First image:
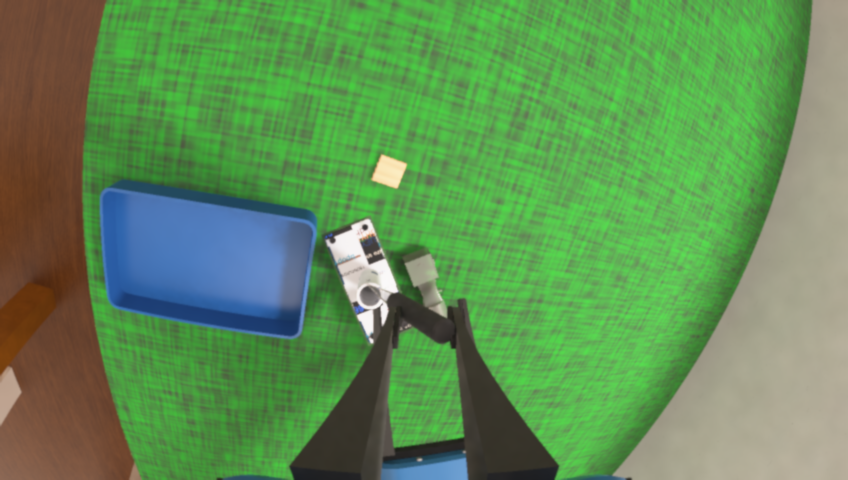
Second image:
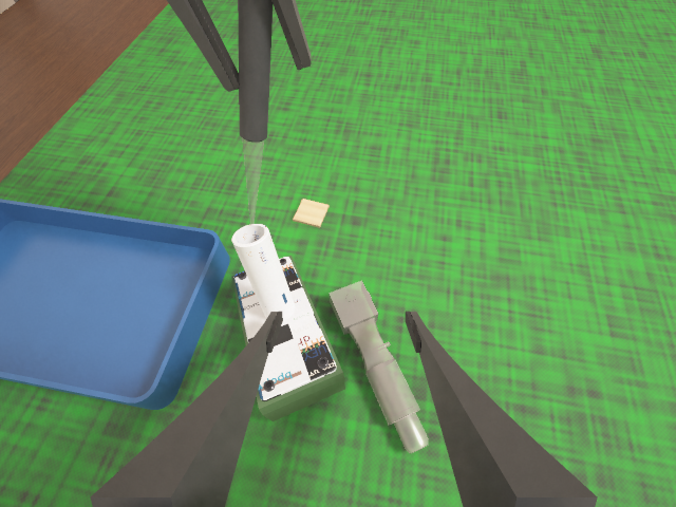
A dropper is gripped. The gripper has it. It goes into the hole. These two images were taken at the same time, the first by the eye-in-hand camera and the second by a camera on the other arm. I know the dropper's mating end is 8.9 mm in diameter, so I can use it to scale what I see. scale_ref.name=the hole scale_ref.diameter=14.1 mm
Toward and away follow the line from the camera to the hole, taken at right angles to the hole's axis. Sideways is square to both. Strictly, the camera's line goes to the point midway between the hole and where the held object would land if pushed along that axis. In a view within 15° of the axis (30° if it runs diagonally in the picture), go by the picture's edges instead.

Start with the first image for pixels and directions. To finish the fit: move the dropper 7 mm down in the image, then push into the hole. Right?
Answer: Not yet. Tilt the dropper's back end 18° left, pivoting on its tip. Then make that move, and guide it straight in.
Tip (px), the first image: [369, 285]
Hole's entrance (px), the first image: [370, 296]
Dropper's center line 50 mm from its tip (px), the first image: [399, 304]
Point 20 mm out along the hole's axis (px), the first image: [369, 303]
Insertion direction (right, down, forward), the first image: [-0.13, -0.09, 0.99]
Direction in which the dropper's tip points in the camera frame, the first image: [-0.44, -0.09, 0.89]
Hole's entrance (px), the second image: [250, 234]
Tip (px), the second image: [252, 223]
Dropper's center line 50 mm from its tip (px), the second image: [253, 122]
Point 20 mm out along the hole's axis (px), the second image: [235, 198]
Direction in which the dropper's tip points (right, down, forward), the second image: [-0.18, 0.74, 0.64]
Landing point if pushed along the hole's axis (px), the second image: [252, 225]
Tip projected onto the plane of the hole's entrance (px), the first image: [369, 285]
